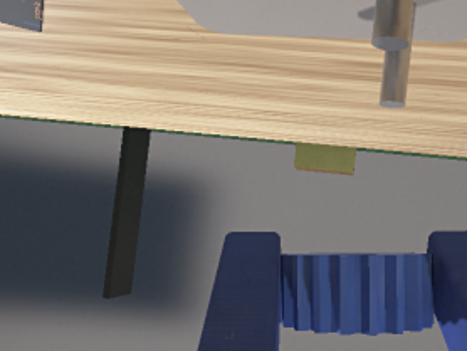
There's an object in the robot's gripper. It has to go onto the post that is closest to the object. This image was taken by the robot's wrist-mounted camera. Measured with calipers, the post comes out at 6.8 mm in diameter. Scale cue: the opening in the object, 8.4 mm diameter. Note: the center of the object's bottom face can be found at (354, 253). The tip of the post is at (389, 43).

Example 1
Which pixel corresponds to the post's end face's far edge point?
(388, 50)
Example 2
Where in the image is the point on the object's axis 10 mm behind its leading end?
(355, 308)
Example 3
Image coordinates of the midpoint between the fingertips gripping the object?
(353, 259)
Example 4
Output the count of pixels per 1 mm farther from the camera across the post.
2.1
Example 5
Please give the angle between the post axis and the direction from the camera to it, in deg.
69
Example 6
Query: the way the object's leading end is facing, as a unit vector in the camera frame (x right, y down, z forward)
[-0.01, -1.00, 0.04]
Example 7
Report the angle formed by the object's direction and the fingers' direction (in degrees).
61
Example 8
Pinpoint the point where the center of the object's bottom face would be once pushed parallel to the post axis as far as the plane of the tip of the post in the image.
(377, 48)
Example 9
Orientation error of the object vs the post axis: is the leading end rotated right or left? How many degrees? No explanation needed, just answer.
7° left
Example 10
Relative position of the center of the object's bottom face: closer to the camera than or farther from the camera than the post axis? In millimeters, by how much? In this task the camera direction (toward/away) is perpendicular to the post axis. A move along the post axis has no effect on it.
3 mm farther
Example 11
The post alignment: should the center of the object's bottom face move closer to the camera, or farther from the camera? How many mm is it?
3 mm closer
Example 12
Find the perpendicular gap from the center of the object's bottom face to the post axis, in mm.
3
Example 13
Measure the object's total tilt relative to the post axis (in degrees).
7
